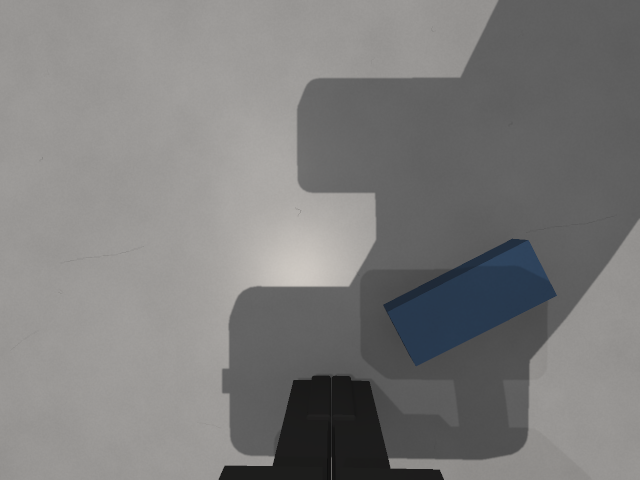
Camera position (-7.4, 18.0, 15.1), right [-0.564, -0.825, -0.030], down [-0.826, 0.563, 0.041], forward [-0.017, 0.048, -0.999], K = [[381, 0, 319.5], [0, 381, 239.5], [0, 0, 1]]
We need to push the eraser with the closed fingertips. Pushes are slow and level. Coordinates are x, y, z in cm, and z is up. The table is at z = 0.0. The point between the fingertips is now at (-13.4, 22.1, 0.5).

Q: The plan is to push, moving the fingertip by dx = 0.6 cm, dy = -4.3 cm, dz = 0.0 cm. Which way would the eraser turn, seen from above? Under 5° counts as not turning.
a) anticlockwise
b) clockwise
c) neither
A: c

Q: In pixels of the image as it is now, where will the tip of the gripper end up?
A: (413, 335)

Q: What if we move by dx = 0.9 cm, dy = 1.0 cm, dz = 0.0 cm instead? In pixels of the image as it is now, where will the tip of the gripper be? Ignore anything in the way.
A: (297, 404)
